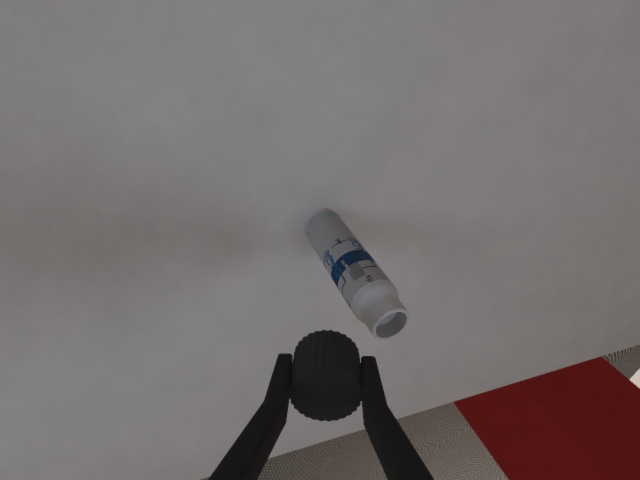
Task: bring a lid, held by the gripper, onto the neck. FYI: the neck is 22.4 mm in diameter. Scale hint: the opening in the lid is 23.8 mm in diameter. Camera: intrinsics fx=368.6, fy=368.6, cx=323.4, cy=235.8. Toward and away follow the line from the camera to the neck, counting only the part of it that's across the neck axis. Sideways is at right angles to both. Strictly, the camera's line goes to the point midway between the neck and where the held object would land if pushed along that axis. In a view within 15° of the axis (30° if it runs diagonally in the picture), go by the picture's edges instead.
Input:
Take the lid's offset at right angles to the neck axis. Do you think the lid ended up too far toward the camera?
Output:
Yes

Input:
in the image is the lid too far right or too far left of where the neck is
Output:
too far left

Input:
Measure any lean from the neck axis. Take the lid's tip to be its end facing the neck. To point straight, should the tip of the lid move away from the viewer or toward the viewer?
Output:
toward

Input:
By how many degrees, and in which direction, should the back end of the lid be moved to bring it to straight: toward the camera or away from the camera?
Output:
20°, away from the camera

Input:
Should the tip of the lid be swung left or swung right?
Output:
It should be swung left.

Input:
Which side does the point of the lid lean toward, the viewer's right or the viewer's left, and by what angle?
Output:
The viewer's right, 16°
